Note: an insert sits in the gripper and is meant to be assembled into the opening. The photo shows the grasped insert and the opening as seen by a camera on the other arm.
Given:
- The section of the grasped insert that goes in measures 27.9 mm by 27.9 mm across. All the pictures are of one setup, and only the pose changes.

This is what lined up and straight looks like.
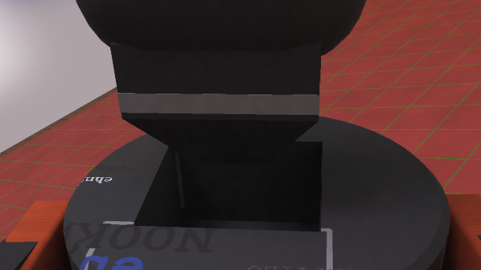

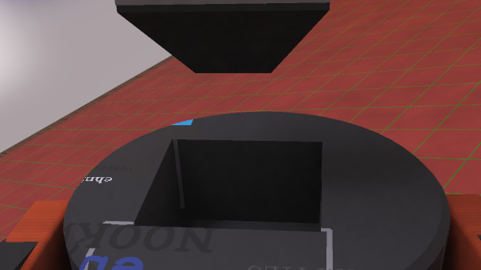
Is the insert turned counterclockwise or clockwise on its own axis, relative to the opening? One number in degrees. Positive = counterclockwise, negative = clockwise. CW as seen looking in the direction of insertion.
1
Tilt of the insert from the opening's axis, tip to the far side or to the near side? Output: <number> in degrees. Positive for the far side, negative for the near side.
0
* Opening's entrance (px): (236, 179)
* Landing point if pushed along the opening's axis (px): (242, 172)
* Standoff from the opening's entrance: 21 mm

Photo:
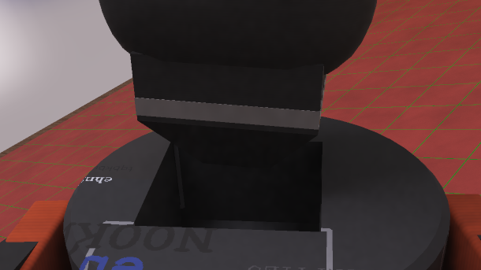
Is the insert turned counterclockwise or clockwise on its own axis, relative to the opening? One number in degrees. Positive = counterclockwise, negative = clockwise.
-3
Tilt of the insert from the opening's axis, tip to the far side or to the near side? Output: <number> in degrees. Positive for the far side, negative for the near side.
1
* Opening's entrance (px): (236, 179)
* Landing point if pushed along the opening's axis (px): (242, 162)
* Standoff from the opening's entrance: 3 mm

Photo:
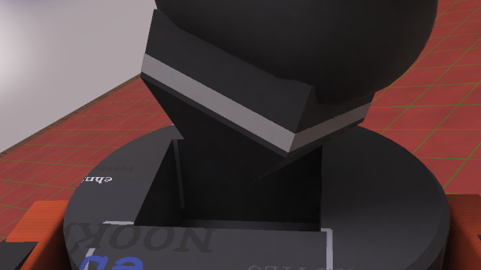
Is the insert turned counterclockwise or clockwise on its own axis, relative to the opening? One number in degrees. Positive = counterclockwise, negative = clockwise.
-28
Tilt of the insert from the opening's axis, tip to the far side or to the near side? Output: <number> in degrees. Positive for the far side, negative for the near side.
-2
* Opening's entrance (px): (236, 179)
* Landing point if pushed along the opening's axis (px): (240, 173)
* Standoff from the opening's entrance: 3 mm

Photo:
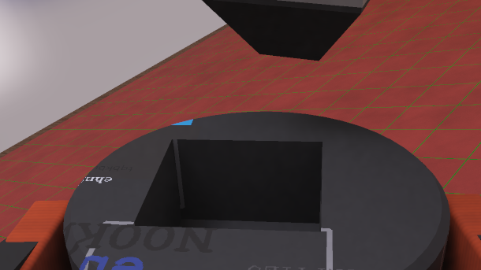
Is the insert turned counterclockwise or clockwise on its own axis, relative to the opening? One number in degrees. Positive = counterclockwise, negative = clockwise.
-13
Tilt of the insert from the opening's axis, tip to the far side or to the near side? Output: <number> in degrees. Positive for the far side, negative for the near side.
0
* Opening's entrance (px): (236, 179)
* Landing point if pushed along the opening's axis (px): (296, 117)
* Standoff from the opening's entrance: 15 mm

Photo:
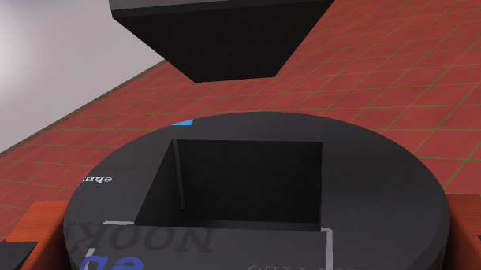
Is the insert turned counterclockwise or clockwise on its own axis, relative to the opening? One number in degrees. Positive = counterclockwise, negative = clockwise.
5
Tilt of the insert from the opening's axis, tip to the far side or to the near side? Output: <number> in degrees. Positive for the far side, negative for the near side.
-5
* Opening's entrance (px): (236, 179)
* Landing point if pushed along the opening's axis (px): (242, 185)
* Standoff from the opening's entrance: 21 mm
